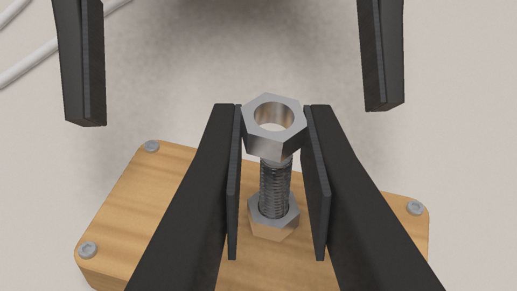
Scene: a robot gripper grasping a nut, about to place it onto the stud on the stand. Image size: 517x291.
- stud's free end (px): (276, 154)
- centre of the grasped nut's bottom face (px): (271, 137)
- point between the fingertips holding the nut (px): (271, 132)
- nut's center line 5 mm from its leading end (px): (272, 125)
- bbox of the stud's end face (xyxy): [260, 142, 292, 167]
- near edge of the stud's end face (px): (276, 167)
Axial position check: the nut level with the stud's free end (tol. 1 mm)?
no
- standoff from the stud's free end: 9.6 mm
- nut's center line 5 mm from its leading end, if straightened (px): (272, 124)
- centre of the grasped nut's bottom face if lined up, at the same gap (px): (278, 131)
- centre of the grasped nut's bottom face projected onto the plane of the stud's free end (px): (270, 160)
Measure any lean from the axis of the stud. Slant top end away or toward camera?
away
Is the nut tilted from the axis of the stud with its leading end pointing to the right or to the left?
left
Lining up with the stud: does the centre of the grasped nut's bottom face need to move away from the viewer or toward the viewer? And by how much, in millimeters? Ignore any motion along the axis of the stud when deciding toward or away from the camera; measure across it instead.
away, 2.4 mm
